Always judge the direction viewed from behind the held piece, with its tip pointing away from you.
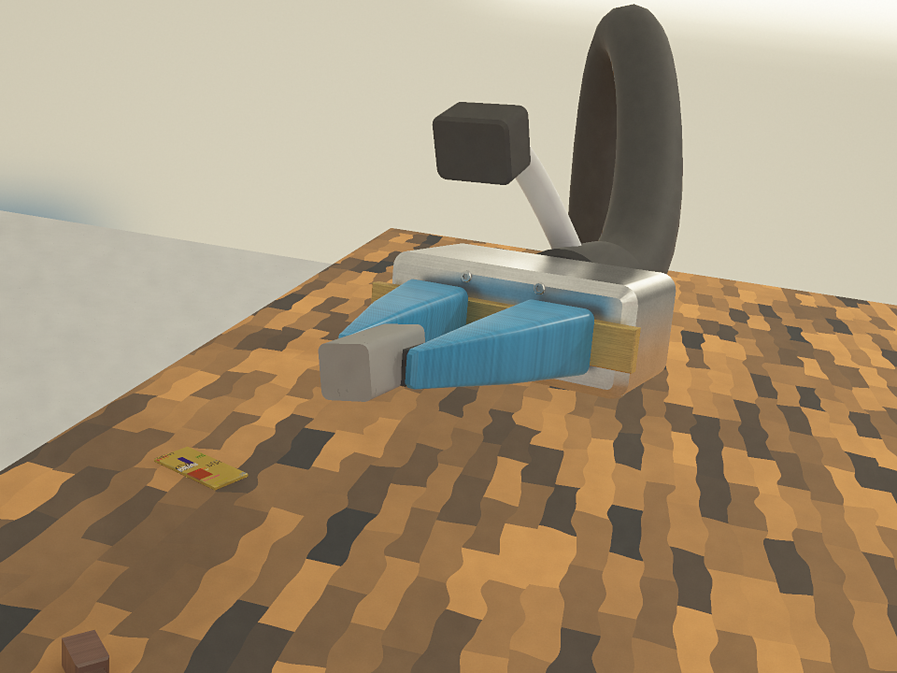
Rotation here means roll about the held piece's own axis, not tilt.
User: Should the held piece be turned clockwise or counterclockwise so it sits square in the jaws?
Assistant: Counterclockwise
